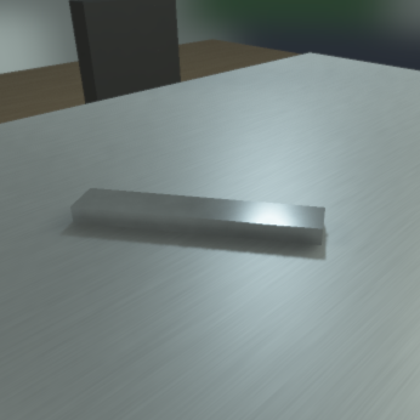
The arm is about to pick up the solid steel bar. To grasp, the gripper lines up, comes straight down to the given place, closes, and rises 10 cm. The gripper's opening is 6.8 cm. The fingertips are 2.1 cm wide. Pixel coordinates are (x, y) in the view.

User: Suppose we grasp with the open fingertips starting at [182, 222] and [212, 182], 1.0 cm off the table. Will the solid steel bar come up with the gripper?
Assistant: Yes.
